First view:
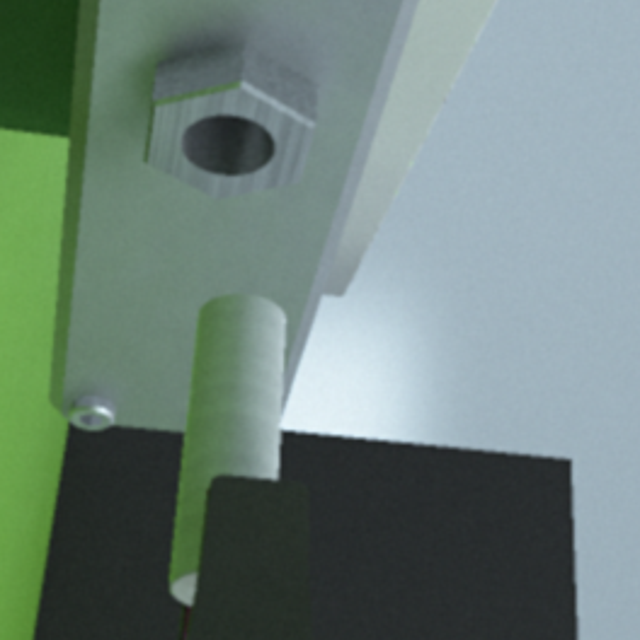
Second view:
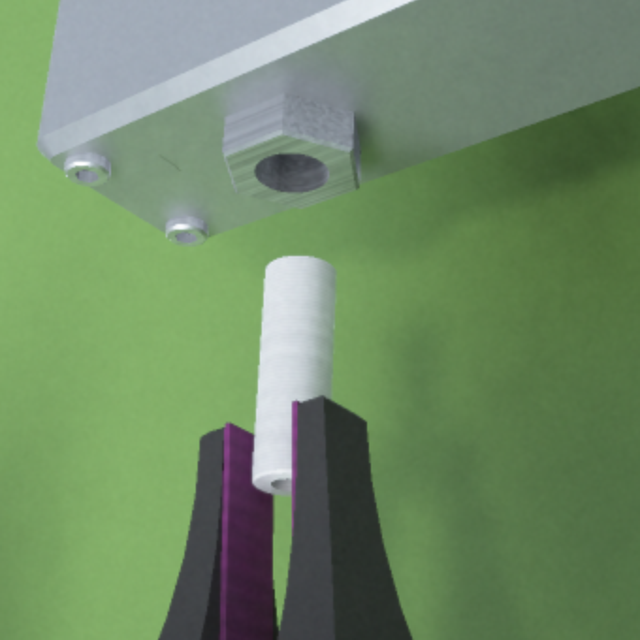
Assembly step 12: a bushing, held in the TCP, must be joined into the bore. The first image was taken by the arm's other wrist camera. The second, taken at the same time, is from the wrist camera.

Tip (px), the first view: [241, 318]
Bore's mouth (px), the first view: [228, 146]
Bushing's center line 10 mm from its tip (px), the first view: [233, 427]
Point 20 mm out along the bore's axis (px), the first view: [209, 340]
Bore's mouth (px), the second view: [292, 173]
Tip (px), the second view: [301, 272]
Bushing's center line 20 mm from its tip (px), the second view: [291, 456]
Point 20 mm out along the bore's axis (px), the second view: [282, 336]
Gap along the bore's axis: 14.9 mm
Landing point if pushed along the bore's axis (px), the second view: [307, 150]
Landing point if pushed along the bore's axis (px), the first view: [252, 179]

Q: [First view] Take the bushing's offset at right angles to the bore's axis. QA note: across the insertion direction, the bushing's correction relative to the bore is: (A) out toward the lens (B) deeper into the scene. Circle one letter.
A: A

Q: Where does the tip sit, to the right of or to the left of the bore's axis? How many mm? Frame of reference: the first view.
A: Right, 2.4 mm

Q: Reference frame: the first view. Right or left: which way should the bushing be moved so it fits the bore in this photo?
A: left

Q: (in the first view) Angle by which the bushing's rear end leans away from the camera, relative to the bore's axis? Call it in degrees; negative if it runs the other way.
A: 0

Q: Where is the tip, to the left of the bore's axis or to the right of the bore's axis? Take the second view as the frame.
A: Right
